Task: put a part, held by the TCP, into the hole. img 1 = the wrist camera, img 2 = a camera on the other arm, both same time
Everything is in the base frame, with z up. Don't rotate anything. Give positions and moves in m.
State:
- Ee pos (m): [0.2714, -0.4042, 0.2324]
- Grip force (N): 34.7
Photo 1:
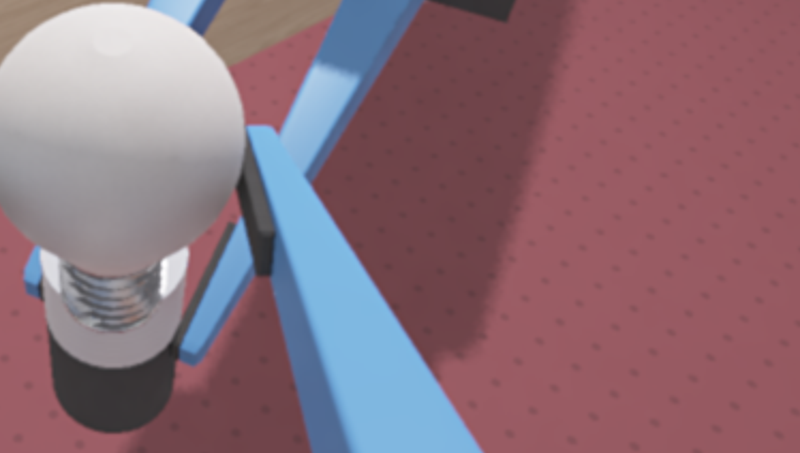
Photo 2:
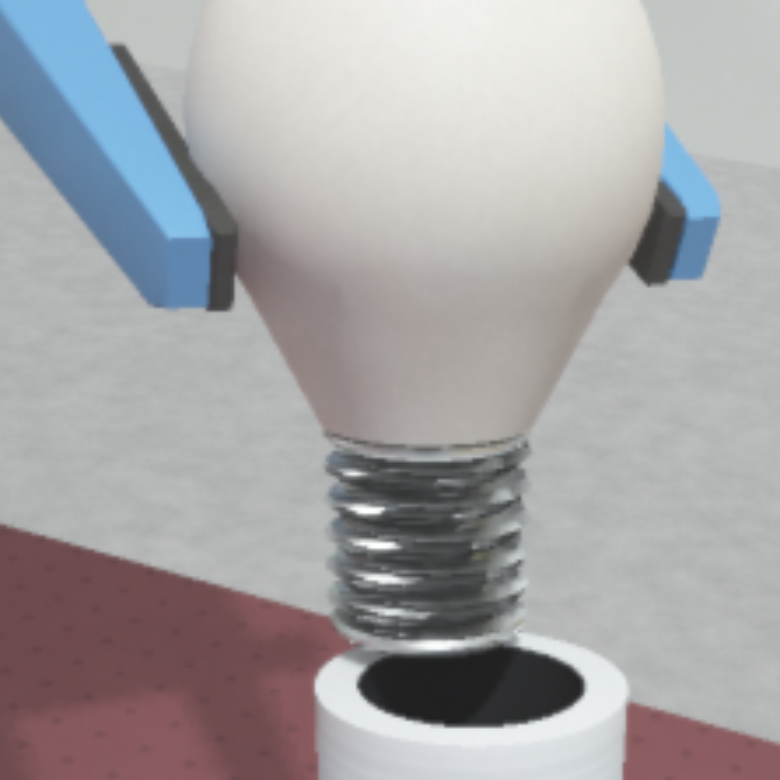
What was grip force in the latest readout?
34.7 N

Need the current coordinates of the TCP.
[0.2714, -0.4042, 0.2324]
